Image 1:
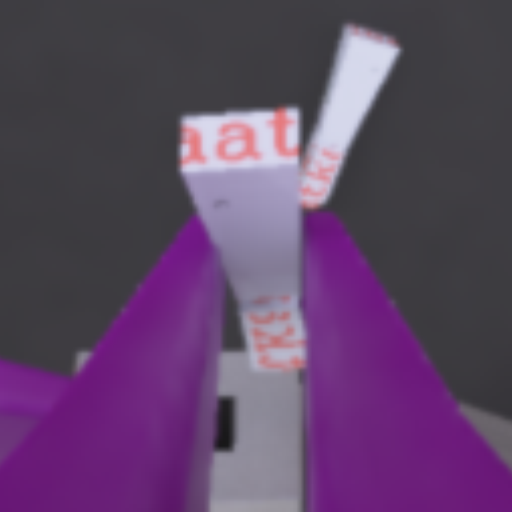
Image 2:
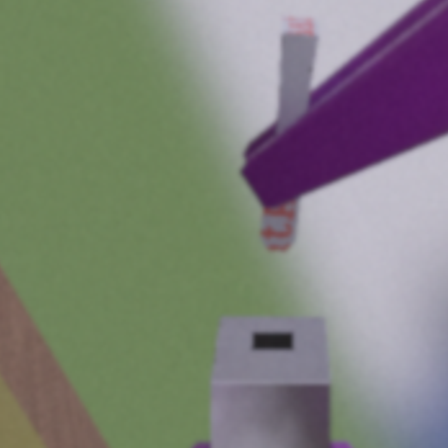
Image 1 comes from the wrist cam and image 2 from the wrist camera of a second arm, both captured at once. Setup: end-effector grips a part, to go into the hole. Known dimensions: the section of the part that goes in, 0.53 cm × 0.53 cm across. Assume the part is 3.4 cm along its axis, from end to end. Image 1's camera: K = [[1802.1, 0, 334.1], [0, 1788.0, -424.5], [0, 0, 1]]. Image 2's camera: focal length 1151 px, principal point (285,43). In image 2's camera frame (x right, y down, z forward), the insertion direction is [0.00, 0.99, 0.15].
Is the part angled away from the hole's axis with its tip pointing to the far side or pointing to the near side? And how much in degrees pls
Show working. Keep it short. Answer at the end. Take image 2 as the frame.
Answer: If it were straight, the part would be seen about 71° from end-on
It's seen about 65° from end-on
Its tail end leans 71 - 65 = 6° to the near side, so its tip points to the far side
So: 6 degrees to the far side
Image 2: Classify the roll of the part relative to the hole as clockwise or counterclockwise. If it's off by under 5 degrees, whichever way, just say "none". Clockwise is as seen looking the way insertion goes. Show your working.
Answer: Across its tip, its midline runs from (267,246) to (285,248)
Matched to the hole, that would run from (267,246) to (285,248)
So it's rolled about 0°
So: none
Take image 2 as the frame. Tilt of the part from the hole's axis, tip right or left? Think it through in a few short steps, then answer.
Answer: Tip at (276,247)
30 mm back along its center line: (297,52)
If it were straight, that would be at (276,46)
The difference has a component of 20.9 px right
At about 7.01 px/mm, that's 20.9 / 7.01 = 3.0 mm
Its tail end leans asin(3.0 / 30) = 6° that way, so its tip points left
So: left
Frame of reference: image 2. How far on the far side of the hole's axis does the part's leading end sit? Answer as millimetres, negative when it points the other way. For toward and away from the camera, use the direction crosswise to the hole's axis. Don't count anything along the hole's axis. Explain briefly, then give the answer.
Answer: Image 2: tip at (276,247), hole at (273,341)
Image 1: tip at (284,355), hole at (204,424)
Let g be the gap along the axis, d the offset away from image 2's camera, and s the offset to the right in image 2
s ≈ 0.5 mm
In image 2 it looks 13.4 mm out along the axis: 0.92 g + 0.39 d = 13.4
In image 1 it looks 7.7 mm across the axis (right is positive): 1.0 d - 0.06 s = 7.7
Solving: g = 11.3 mm, d = 7.7 mm
So: 7.7
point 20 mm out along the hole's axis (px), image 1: (199,292)
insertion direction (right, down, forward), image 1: [-0.02, 0.85, 0.52]
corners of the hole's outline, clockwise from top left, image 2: (252,332), (293,332), (294,349), (251,349)
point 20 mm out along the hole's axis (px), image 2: (272,205)
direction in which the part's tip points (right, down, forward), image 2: [-0.10, 0.96, 0.25]
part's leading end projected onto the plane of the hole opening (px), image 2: (276,320)
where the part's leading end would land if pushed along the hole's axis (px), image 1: (284,427)
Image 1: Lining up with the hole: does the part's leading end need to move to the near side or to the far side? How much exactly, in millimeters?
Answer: 0.8 mm to the far side
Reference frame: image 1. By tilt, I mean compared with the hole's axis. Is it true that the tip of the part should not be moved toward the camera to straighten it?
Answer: No
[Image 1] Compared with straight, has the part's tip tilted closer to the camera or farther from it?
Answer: Farther from the camera.
